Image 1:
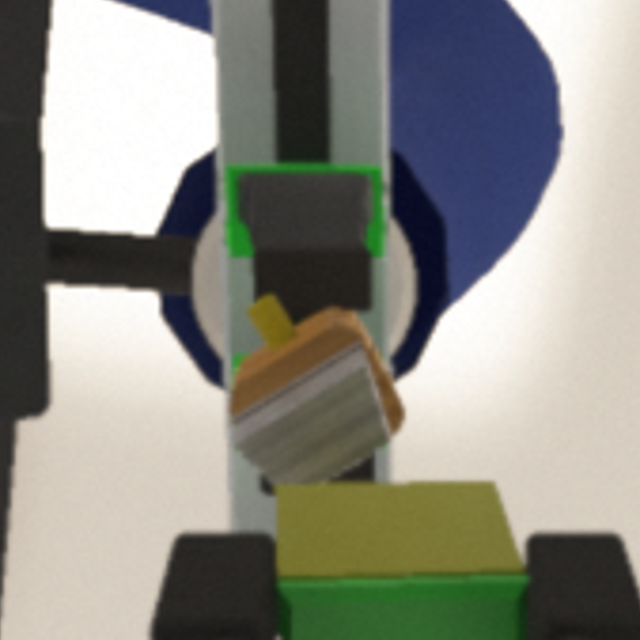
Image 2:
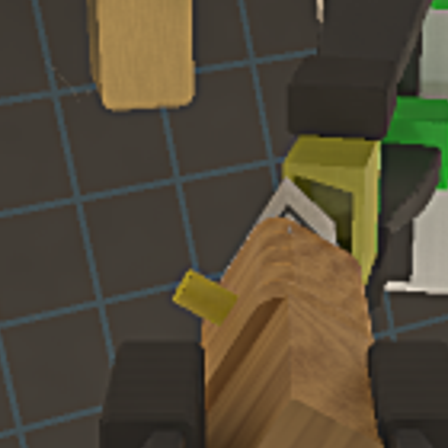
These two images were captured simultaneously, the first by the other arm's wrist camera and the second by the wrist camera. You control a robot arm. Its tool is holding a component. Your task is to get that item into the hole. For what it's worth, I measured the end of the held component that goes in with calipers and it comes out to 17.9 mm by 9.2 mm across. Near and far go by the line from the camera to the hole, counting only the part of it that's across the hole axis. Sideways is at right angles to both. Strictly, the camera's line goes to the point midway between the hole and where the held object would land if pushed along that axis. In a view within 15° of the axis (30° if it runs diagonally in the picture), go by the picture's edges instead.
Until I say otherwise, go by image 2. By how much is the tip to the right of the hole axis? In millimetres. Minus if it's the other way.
-4.7

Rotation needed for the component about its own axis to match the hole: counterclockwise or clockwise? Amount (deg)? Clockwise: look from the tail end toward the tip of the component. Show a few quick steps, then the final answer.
Across its tip, its midline runs from (254, 227) to (307, 258)
Matched to the hole, that would run from (249, 242) to (312, 243)
So it's rolled about 31° clockwise
=> 31° counterclockwise

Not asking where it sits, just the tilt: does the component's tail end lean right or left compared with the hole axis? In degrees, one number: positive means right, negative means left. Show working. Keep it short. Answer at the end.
Tip at (281, 243)
50 mm back along its center line: (285, 400)
If it were straight, that would be at (200, 392)
The difference has a component of 79.3 px right
At about 9.28 px/mm, that's 79.3 / 9.28 = 8.5 mm
Its tail end leans asin(8.5 / 50) = 10° that way, so its tip points left
=> 10

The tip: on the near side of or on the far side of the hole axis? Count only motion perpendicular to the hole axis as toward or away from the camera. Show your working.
Image 2: tip at (281, 243), hole at (322, 232)
Image 1: tip at (320, 438), hole at (385, 541)
Let g be the gap along the axis, d the offset away from image 2's camera, and s the offset to the right in image 2
s ≈ -4.7 mm
In image 2 it looks 3.9 mm out along the axis: 0.35 g + 0.94 d + 0.03 s = 3.9
In image 1 it looks -5.2 mm across the axis (right is positive): 0.96 d + 0.26 s = -5.2
Solving: g = 22.7 mm, d = -4.1 mm
=> Near side

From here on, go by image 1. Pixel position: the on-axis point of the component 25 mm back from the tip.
(317, 403)

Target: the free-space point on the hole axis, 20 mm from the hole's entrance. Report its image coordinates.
(373, 468)

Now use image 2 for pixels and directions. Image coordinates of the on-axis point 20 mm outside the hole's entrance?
(302, 275)

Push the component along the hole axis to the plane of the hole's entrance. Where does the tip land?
(306, 196)

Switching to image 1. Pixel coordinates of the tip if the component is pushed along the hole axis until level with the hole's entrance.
(328, 518)

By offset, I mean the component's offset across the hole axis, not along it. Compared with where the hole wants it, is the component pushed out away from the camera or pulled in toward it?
Pulled in
